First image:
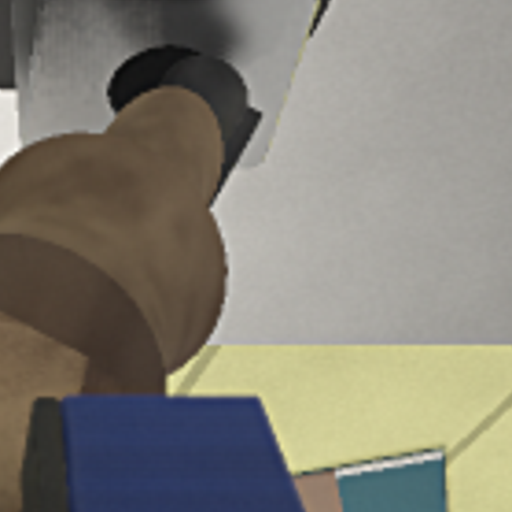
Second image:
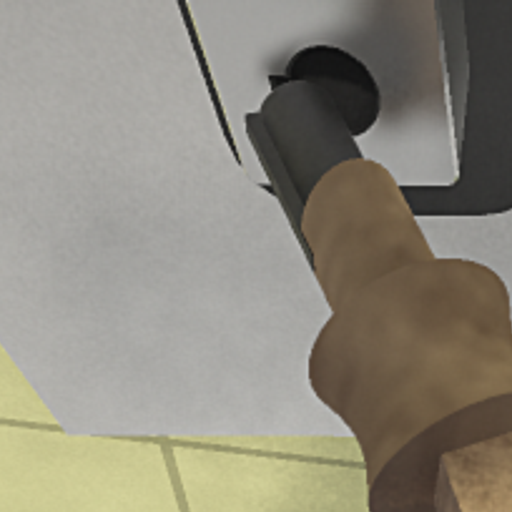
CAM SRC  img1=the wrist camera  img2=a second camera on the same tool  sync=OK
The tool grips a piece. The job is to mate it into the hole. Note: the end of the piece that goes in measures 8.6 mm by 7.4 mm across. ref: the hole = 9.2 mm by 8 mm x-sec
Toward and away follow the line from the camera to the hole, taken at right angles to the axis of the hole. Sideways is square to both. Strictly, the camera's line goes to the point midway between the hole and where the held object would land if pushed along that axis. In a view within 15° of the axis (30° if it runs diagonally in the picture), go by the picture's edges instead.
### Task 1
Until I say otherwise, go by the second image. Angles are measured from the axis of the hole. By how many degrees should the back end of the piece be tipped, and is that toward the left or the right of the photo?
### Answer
30°, toward the left.

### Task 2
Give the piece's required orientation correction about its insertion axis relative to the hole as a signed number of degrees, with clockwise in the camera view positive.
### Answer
-10°

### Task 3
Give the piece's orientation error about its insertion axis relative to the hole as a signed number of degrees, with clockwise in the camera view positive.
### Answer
10°

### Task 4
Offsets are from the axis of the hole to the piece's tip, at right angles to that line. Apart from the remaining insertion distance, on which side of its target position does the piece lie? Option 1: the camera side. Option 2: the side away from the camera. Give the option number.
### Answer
2

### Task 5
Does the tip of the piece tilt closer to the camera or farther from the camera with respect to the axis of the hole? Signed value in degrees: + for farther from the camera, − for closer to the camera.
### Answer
-1

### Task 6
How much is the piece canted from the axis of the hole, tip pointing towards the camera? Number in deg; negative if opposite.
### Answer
1
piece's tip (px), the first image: (205, 96)
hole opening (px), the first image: (160, 87)
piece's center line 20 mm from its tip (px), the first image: (124, 219)
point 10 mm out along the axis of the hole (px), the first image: (174, 177)
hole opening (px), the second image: (332, 93)
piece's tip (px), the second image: (296, 114)
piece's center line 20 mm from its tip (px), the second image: (380, 281)
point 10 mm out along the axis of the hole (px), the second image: (317, 159)
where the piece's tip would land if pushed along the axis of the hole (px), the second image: (299, 102)
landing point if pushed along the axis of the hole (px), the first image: (202, 80)

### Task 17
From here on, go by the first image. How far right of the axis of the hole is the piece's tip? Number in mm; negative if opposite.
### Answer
3.4

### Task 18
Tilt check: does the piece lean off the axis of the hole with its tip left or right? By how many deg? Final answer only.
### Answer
21 degrees right

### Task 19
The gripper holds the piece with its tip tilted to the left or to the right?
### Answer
The tip is tilted to the right.
